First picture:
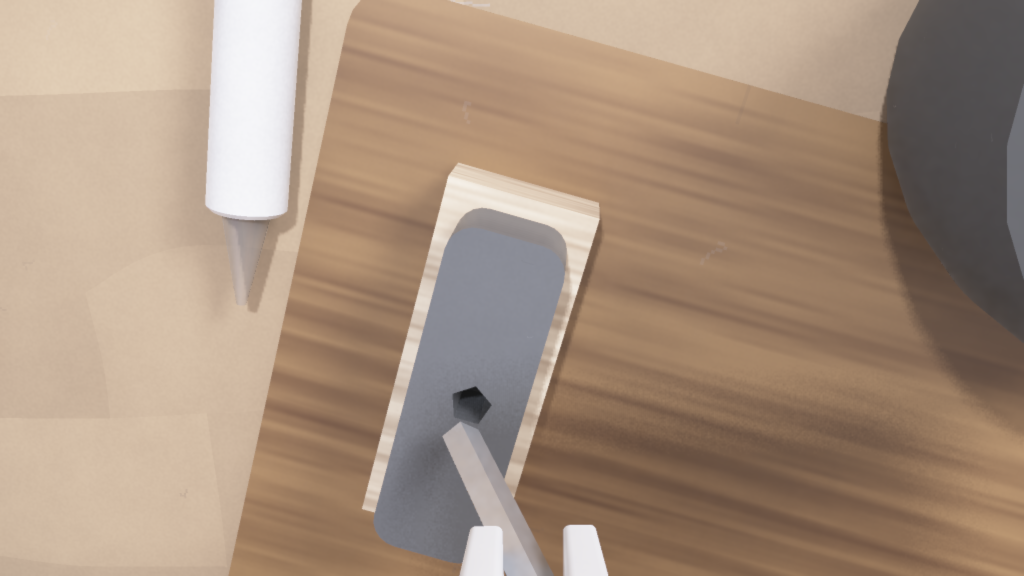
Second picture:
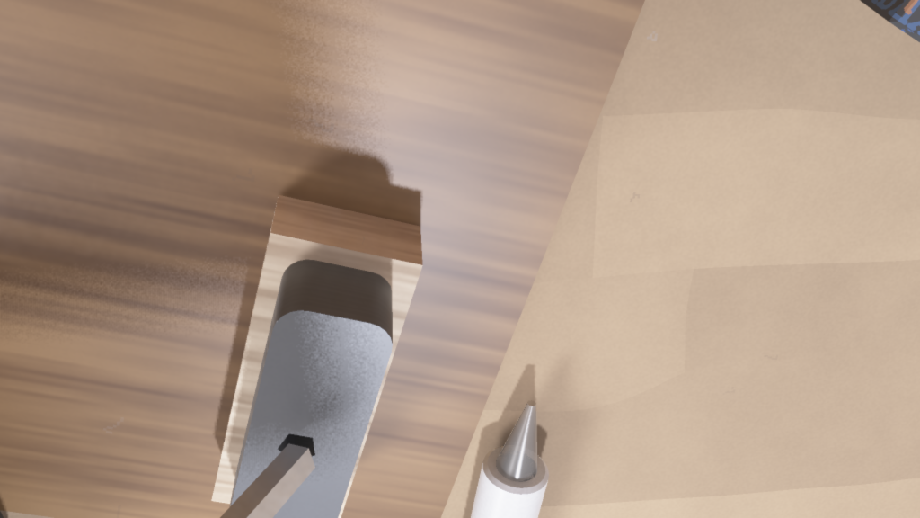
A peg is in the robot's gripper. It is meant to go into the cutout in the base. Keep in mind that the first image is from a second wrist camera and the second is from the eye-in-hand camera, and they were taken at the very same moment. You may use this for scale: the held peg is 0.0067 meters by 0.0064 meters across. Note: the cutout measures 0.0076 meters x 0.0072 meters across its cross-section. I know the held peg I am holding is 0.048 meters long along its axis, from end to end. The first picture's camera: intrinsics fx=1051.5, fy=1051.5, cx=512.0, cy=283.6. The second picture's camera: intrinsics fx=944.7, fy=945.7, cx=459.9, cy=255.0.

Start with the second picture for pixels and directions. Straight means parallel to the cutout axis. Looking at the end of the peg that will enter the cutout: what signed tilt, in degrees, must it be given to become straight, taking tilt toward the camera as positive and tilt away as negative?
8°
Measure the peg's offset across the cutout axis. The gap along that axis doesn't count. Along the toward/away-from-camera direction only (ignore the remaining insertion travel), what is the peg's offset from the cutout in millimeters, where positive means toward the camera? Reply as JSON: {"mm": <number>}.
{"mm": 4}
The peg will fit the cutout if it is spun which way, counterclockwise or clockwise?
clockwise
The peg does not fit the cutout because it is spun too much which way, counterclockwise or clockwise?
counterclockwise
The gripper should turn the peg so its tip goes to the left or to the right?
So the tip goes to the left.
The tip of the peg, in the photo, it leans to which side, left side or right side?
right
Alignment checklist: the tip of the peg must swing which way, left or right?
left
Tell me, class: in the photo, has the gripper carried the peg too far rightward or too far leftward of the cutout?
It has carried it too far rightward.
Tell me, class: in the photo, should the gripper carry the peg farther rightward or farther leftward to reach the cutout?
It should carry it farther leftward.
